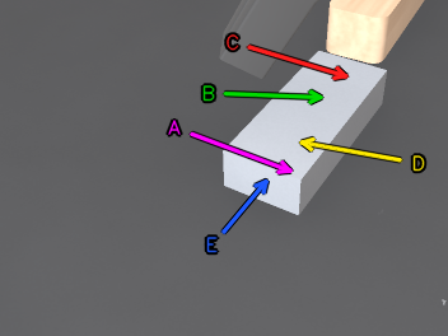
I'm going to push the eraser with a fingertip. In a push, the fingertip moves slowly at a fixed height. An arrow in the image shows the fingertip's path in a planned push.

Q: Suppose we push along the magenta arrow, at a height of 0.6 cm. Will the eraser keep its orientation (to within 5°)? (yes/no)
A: no

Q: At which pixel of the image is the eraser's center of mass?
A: [309, 125]

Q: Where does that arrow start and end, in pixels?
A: From [191, 134] to [289, 170]
